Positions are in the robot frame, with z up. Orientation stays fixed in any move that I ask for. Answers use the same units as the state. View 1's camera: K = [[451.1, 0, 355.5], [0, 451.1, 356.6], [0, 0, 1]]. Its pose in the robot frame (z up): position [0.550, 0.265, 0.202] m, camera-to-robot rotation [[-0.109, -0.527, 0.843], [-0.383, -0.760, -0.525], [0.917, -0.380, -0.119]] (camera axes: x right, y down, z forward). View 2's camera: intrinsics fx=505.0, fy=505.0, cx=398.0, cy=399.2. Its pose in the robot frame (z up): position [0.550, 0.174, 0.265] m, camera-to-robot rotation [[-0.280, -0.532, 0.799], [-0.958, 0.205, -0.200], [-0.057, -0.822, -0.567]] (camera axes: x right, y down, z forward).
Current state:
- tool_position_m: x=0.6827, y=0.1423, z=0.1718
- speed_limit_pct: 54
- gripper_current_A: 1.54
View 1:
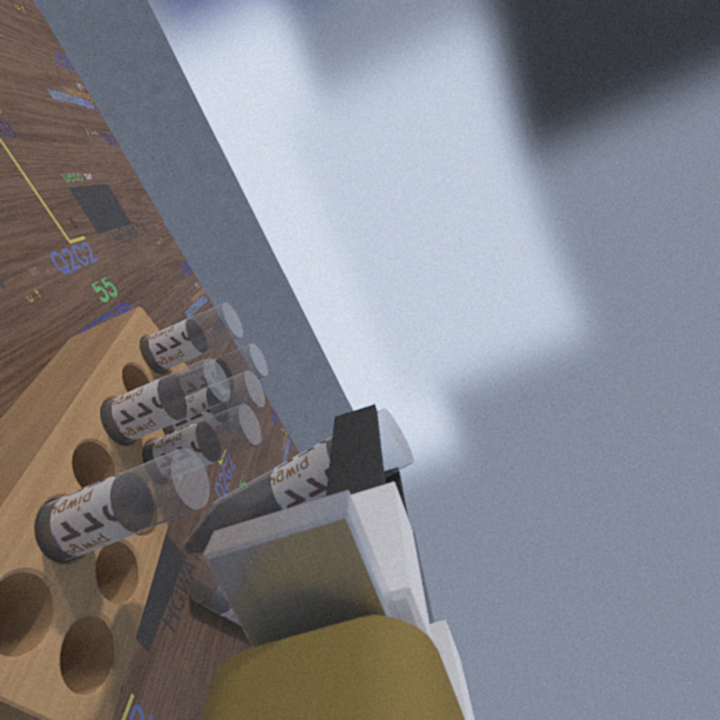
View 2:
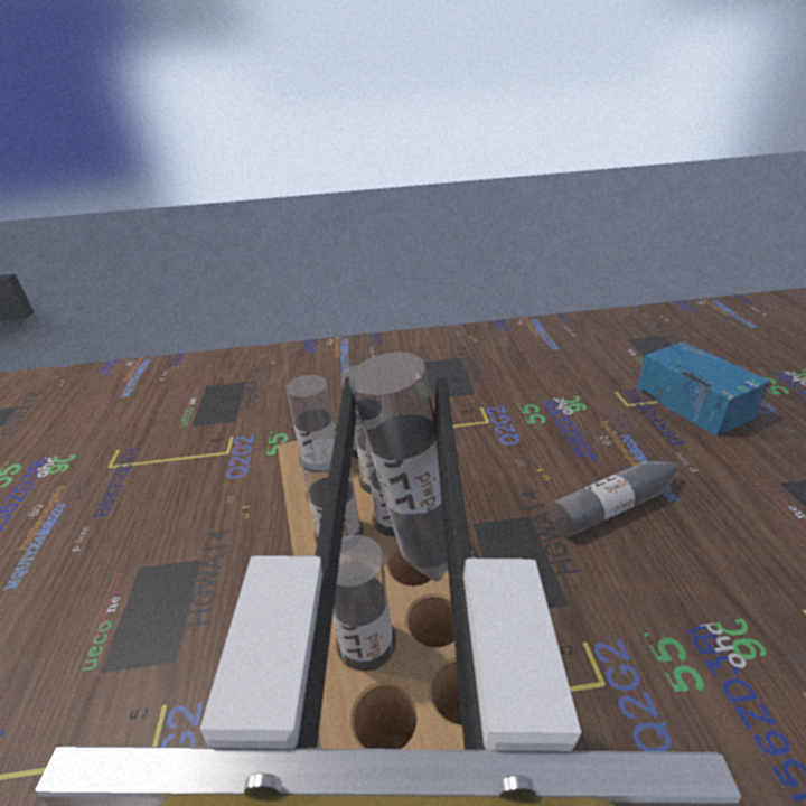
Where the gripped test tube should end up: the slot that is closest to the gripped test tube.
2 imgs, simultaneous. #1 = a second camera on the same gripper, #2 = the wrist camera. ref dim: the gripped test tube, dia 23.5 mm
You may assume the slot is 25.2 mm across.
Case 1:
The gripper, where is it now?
x=0.6827, y=0.1423, z=0.1718
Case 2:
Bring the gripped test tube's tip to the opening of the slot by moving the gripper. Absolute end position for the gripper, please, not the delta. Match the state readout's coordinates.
x=0.6832, y=0.1436, z=0.1396
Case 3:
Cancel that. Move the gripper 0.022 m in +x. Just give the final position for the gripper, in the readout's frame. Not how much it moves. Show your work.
Now at x=0.6827, y=0.1423, z=0.1718
Move by x=0.0220, y=0.0000, z=0.0000
x: 0.6827 + 0.0220 = 0.7047
y: 0.1423 + 0.0000 = 0.1423
z: 0.1718 + 0.0000 = 0.1718
So: x=0.7047, y=0.1423, z=0.1718
